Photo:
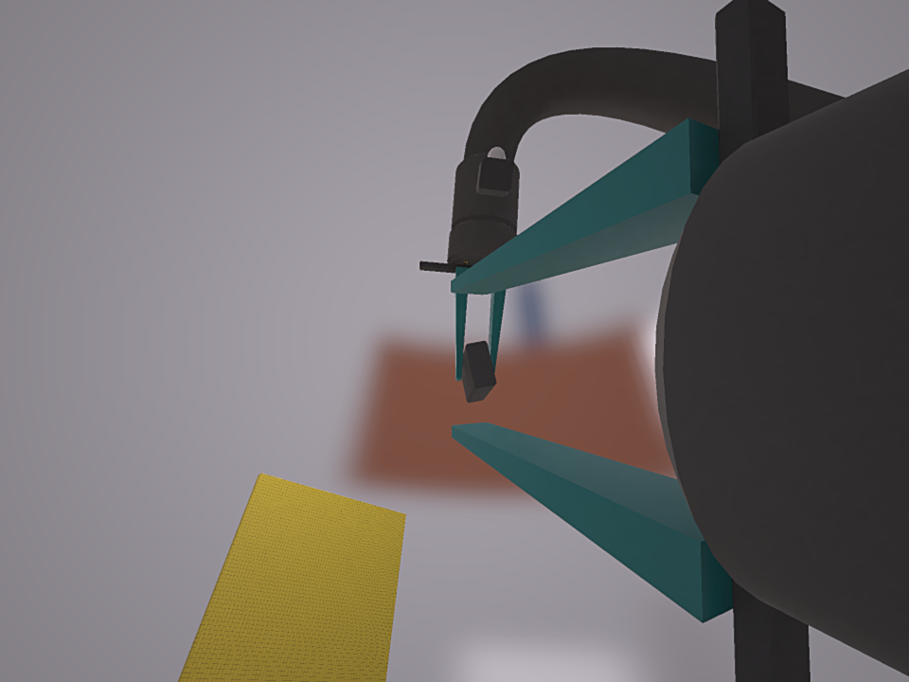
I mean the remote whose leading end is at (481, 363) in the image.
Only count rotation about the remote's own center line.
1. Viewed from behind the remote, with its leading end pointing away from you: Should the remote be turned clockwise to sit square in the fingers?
No
